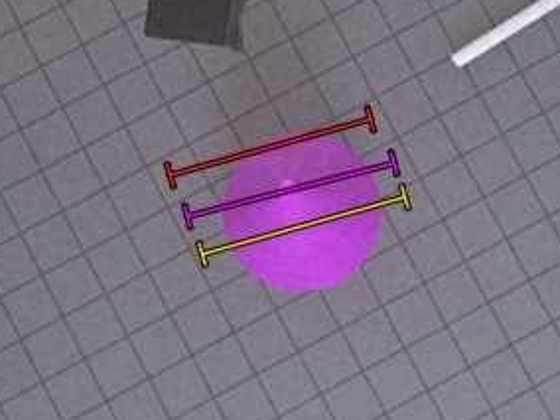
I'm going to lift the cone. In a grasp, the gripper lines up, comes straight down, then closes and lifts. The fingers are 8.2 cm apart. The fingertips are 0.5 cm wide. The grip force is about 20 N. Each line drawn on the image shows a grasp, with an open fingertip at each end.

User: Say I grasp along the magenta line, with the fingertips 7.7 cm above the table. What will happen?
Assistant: It's held firmly, and lifts cleanly.
